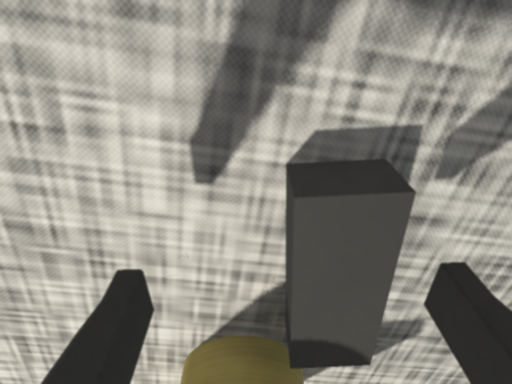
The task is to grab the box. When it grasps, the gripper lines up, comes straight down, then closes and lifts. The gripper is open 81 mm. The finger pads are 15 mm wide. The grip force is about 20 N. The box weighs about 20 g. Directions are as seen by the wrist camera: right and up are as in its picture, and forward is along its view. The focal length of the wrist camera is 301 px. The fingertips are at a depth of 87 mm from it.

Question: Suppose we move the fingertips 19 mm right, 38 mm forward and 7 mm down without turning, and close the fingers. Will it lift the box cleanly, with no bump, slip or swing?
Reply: Yes.
